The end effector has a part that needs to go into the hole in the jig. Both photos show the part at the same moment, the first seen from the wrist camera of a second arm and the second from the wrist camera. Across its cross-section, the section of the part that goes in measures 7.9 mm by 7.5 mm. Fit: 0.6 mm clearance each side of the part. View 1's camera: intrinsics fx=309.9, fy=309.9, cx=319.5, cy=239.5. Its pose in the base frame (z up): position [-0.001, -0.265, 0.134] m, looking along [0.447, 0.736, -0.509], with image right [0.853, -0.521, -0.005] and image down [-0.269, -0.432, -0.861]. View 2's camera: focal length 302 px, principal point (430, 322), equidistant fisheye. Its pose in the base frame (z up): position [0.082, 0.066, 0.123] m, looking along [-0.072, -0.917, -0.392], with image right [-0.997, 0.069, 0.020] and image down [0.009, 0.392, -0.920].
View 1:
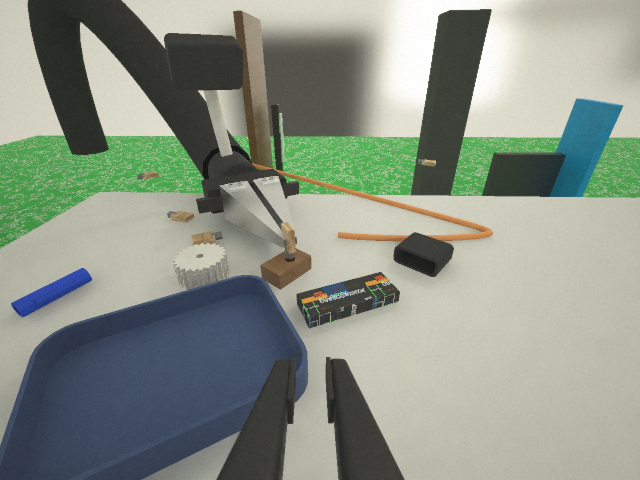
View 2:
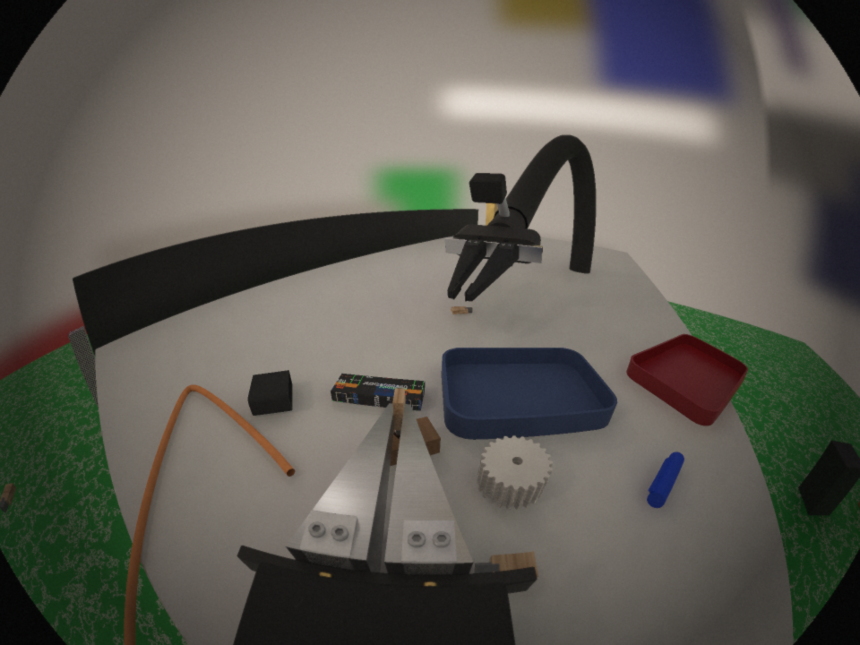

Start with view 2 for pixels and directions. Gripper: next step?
Roll the part 22 degrees counterclockwise, as seen from its upper end. Then slide it straight in.
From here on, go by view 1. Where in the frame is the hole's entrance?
(290, 258)
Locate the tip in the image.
(289, 256)
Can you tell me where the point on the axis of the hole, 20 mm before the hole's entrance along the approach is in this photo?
(288, 237)
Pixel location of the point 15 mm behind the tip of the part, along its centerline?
(288, 240)
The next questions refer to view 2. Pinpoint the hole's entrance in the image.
(400, 433)
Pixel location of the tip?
(400, 431)
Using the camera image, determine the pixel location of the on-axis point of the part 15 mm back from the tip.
(399, 412)
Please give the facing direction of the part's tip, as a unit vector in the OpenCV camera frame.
[-0.02, 0.92, 0.39]
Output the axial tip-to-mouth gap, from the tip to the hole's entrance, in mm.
2.3 mm
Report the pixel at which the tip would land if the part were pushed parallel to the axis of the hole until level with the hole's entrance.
(400, 433)
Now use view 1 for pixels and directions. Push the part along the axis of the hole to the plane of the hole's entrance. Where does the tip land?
(289, 258)
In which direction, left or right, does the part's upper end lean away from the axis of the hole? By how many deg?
0 degrees
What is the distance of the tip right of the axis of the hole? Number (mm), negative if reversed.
-0.2
